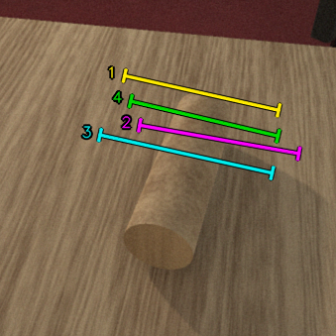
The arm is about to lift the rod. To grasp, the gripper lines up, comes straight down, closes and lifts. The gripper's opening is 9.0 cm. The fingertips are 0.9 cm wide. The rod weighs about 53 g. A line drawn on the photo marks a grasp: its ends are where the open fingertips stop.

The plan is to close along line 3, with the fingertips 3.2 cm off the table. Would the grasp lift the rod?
No.
